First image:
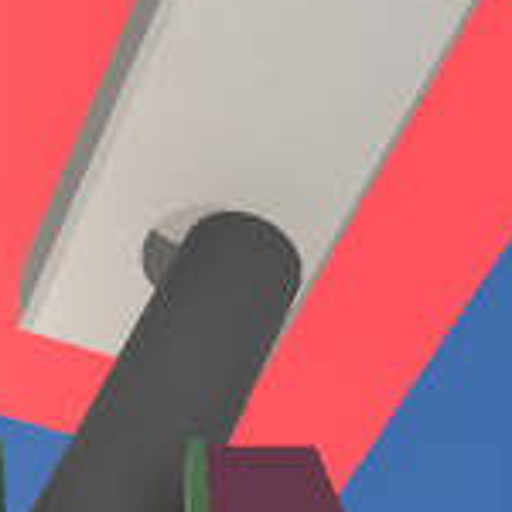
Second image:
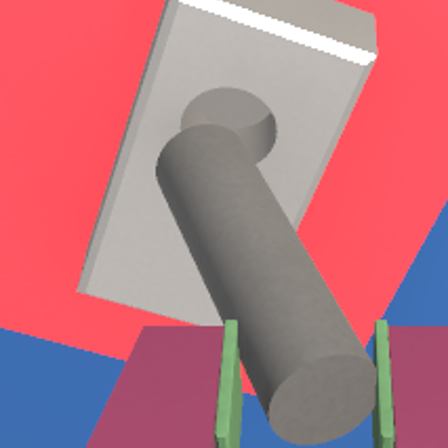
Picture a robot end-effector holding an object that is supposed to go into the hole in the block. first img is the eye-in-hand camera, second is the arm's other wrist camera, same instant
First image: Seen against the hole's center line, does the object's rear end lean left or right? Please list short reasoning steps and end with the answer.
Tip at (241, 264)
20 mm back along its center line: (163, 418)
If it were straight, that would be at (257, 426)
The difference has a component of 93.6 px left
At about 13.57 px/mm, that's 93.6 / 13.57 = 6.9 mm
Its rear end leans asin(6.9 / 20) = 20° that way, so its tip points right
Answer: Left
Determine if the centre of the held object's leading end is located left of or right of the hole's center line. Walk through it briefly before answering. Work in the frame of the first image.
Tip at (241, 264), hole at (204, 256)
Gap along the axis ≈ 4.0 mm
Pushed straight in, it lands at (239, 236)
Its miss has a component of 36.0 px right
Scale that way ≈ 11.8 px/mm
Offset = 36.0 / 11.8 = 3.1 mm
Answer: Right
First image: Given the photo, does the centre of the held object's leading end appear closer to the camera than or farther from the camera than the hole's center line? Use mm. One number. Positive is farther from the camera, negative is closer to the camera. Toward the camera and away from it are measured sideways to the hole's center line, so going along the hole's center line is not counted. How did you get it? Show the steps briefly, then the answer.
The first image: tip at (241, 264), hole at (204, 256)
The second image: tip at (201, 165), hole at (228, 129)
Let g be the gap along the axis, d the offset away from the first image's camera, and s the offset to the right in the first image
s ≈ 3.0 mm
In the first image it looks 0.9 mm out along the axis: 0.59 g + 0.81 d - 0.02 s = 0.9
In the second image it looks 4.2 mm out along the axis: 0.54 g - 0.81 d + 0.22 s = 4.2
Solving: g = 4.0 mm, d = -1.7 mm
Answer: -1.7
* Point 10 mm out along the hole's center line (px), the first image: (209, 330)
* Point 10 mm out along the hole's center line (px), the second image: (223, 181)
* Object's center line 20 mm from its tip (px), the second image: (257, 271)
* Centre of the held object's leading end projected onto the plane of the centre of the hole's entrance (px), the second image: (204, 146)
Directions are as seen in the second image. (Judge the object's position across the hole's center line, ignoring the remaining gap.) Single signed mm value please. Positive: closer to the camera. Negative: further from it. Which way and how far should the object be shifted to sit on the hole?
2.5
